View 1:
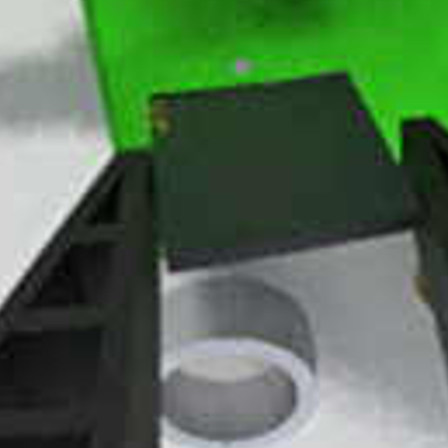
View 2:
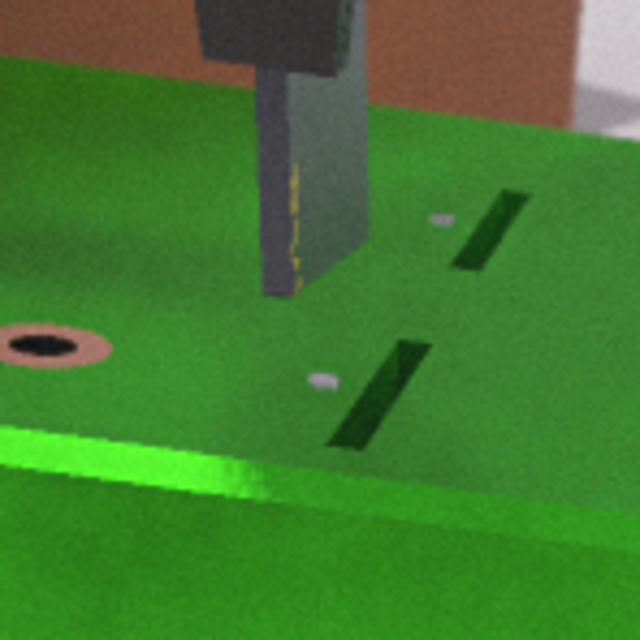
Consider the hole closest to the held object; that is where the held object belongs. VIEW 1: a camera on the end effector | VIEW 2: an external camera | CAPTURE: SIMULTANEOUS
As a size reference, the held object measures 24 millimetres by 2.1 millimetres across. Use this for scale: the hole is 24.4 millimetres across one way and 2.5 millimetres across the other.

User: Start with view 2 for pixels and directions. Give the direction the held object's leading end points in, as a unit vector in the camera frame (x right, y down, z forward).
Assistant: [-0.02, 0.93, 0.38]
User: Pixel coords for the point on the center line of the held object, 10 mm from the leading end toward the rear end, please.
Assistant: [314, 117]
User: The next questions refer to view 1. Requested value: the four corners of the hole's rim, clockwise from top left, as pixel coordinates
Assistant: [148, 94], [339, 73], [340, 90], [151, 110]
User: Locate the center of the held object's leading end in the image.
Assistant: [248, 92]
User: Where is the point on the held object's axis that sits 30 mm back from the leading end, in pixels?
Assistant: [293, 232]
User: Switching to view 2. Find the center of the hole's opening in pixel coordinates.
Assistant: [381, 392]
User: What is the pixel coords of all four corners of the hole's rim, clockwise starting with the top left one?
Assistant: [398, 338], [433, 343], [363, 451], [325, 445]
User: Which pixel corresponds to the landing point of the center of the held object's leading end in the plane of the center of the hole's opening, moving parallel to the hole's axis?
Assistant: [313, 380]
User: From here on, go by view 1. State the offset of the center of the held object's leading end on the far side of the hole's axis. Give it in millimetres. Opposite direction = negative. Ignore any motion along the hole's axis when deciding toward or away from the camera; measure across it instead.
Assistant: -4.9
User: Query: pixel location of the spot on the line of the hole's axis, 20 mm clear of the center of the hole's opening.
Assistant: [251, 187]
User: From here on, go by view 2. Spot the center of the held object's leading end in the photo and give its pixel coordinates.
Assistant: [318, 268]
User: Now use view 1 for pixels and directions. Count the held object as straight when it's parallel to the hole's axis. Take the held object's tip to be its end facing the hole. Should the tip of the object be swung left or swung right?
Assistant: It should be swung right.
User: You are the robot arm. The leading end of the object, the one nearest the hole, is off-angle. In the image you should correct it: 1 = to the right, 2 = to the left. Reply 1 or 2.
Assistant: 1
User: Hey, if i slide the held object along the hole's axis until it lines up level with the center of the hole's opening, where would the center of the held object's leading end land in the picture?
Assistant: [245, 59]
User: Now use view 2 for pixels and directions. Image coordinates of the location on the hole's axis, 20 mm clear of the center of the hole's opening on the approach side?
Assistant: [397, 102]
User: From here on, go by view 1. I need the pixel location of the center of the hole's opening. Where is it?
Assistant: [245, 92]
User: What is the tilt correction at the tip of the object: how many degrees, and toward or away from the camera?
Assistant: 6° toward the camera
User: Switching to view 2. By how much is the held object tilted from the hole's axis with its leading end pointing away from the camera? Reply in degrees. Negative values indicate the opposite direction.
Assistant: -7
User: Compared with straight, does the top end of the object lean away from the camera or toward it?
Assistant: away
